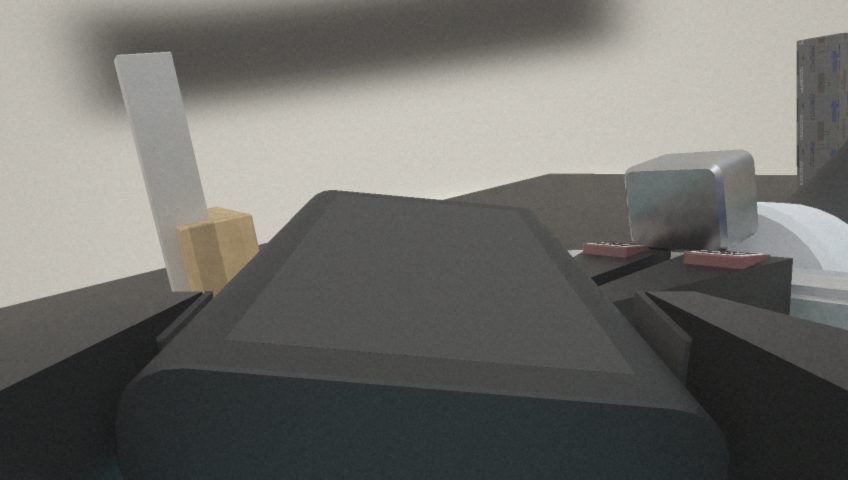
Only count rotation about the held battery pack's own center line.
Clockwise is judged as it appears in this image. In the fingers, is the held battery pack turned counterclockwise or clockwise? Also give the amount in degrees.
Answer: clockwise, 5 deg
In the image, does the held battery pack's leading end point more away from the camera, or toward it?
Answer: away
